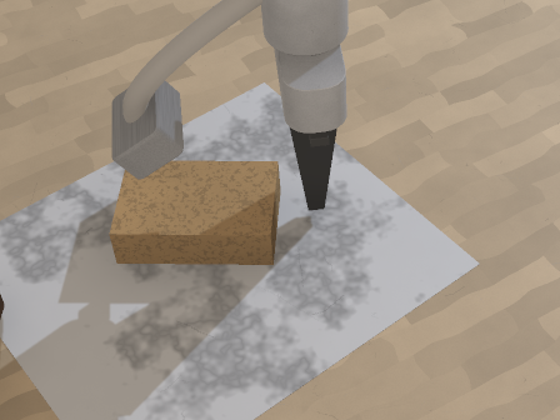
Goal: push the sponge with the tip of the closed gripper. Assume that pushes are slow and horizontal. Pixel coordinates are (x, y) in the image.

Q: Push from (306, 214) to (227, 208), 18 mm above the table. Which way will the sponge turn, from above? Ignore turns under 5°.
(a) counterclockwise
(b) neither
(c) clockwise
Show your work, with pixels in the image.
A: In the image, it goes mostly left.
The center of mass is at (198, 211). Projected to the push's height, it's at (198, 206).
The push's line passes through the center of mass.
Pushing left, through the center of mass, slides it with almost no turn.
Answer: b
